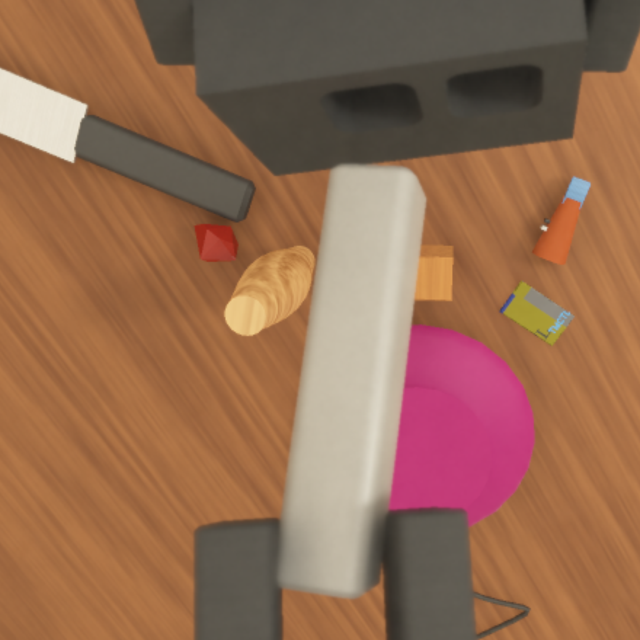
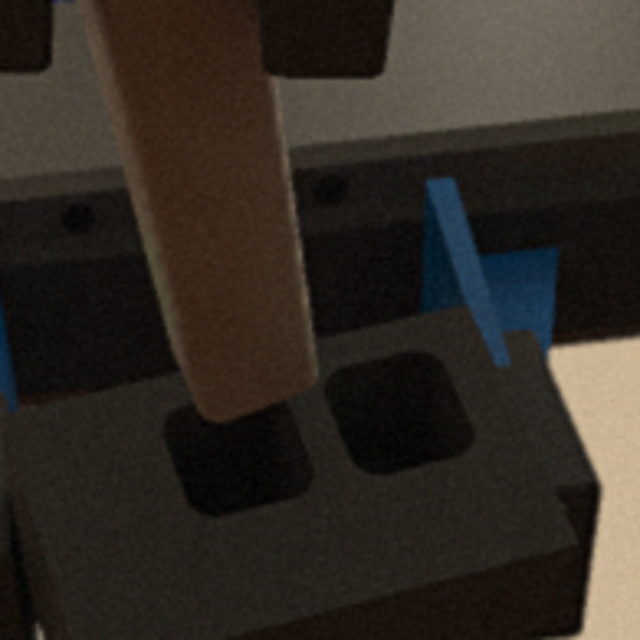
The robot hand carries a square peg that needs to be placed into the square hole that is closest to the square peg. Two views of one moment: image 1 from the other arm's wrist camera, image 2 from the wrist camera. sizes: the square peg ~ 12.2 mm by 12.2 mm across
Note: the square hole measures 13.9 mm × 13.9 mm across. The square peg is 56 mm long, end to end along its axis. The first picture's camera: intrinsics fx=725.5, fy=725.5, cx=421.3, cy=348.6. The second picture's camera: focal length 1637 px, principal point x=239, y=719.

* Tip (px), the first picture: x=380, y=180
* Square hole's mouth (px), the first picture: x=373, y=109
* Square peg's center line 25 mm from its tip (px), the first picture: x=357, y=353
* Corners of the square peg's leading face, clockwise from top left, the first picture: x=334, y=163, x=409, y=166, x=422, y=196, x=354, y=193
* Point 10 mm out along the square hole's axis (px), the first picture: x=377, y=174
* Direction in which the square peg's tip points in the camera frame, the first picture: [0.12, -0.98, 0.16]
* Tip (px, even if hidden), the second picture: x=245, y=363
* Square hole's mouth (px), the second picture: x=238, y=451
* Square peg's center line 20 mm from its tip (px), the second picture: x=216, y=225
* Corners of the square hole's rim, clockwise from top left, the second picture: x=154, y=412, x=279, y=382, x=323, y=491, x=194, y=524
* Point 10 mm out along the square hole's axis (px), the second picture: x=244, y=394
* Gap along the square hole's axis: 12 mm
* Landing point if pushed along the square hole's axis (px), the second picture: x=238, y=432
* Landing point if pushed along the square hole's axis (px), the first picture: x=375, y=101

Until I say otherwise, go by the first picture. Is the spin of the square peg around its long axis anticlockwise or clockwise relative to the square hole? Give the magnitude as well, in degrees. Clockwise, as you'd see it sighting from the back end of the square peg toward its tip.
2 degrees anticlockwise

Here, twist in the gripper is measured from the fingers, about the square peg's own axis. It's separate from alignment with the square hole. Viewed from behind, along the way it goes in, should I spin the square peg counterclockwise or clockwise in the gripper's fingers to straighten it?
clockwise

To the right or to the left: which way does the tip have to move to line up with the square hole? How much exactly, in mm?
0 mm

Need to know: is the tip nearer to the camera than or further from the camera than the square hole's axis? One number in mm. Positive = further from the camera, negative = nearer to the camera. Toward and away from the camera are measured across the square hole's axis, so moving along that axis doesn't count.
-2

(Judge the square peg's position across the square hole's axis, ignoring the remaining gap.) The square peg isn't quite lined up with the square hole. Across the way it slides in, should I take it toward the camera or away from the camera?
away

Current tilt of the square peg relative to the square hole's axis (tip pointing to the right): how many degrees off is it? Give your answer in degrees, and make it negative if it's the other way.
11

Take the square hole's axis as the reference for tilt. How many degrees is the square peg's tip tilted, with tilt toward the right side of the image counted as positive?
11°
